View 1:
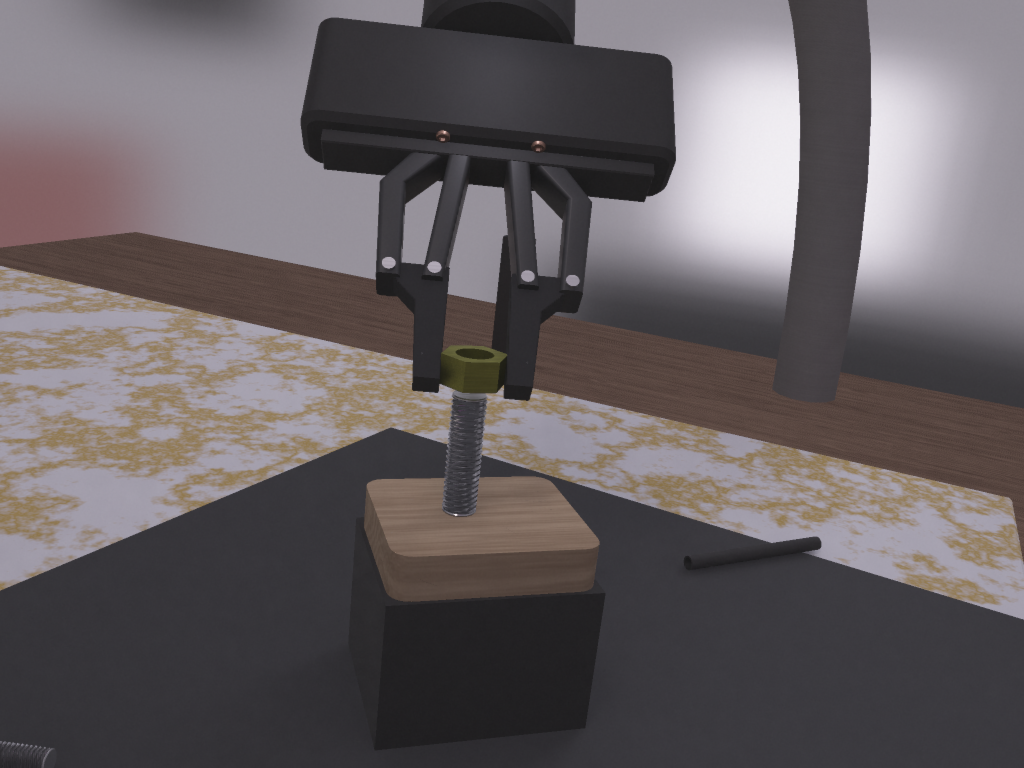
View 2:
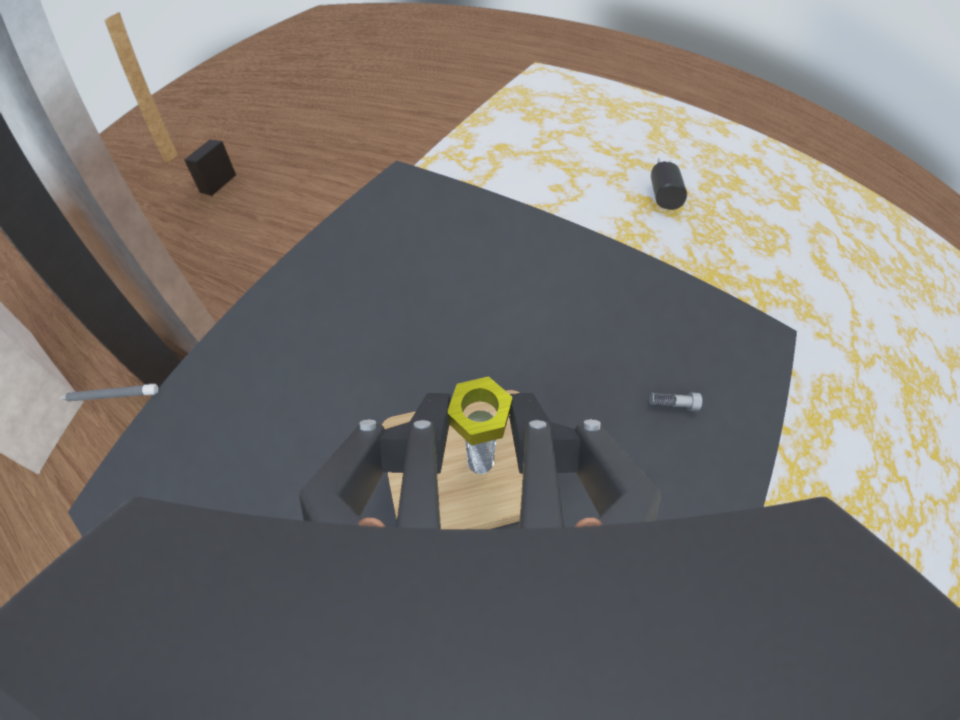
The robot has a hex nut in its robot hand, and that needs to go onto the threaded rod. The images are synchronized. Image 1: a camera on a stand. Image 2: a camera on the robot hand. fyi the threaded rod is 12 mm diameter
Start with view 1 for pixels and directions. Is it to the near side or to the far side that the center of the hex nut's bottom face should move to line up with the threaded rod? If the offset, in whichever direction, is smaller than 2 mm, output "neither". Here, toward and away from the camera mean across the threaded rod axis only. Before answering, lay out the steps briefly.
View 1: lower end at (471, 384), threaded rod at (470, 394)
View 2: lower end at (480, 417), threaded rod at (480, 424)
Let g be the gap along the axis, d the offset away from view 1's camera, and s the offset to the right in view 1
s ≈ 0.3 mm
In view 1 it looks 3.2 mm out along the axis: 0.95 g + 0.3 d = 3.2
In view 2 it looks 2.4 mm out along the axis: 0.4 g - 0.92 d + 0.03 s = 2.4
Solving: g = 3.7 mm, d = -1.0 mm
Answer: neither
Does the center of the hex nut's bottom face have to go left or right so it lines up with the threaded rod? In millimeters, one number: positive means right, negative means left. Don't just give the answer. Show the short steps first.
Lower end at (471, 384), threaded rod at (470, 394)
Gap along the axis ≈ 3.7 mm
Pushed straight on, it lands at (470, 395)
Its miss has a component of 0.8 px right
Scale that way ≈ 3.09 px/mm
Offset = 0.8 / 3.09 = 0.3 mm
Answer: -0.3
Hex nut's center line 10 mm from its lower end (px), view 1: (474, 354)
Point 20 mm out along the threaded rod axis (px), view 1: (475, 334)
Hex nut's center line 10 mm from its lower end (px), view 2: (480, 405)
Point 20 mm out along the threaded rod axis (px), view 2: (480, 399)
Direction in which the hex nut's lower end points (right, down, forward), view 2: [0.00, 0.53, 0.85]
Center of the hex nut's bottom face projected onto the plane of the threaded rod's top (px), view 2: (480, 421)
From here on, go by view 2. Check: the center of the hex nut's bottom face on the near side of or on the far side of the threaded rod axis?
Far side
